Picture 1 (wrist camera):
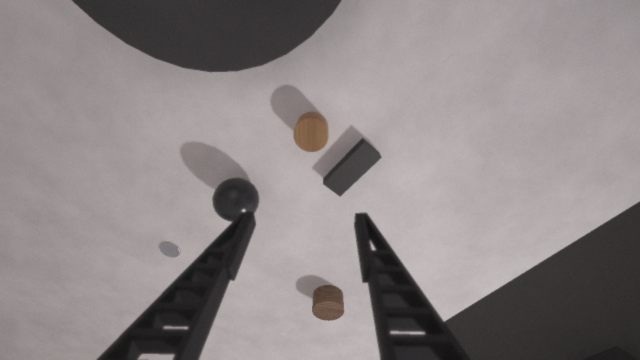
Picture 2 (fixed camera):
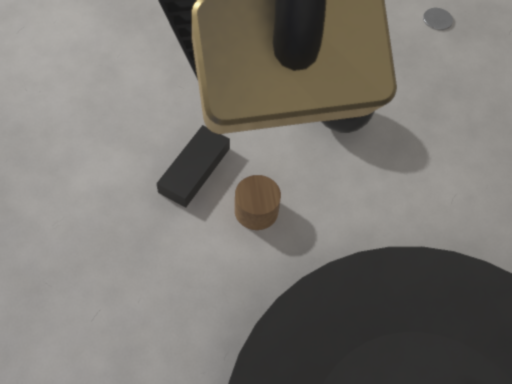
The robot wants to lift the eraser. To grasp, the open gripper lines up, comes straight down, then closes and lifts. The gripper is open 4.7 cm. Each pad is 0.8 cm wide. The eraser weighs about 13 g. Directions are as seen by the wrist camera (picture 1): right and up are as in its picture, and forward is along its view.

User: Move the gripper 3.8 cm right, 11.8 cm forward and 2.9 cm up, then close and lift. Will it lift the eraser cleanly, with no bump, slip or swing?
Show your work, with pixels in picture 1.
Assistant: Open fingertips: (327, 168) and (376, 168)
Their height above the table: 0.8 cm
Way in: clear.
The fingers overlap it by 0.4 cm from their tips.
Width at the pads: 3.5 cm
Once gripped, the pads press on it about 15° from head-on.
Weight: about 13 g
Center of mass: (350, 168), 0.1 cm horizontally from the middle of where it's gripped
The pads can hold that.
Answer: Yes

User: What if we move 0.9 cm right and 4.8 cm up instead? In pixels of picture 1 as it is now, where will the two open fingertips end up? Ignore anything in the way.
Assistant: (275, 117) and (374, 117)

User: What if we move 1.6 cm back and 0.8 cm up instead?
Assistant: (245, 204) and (359, 206)
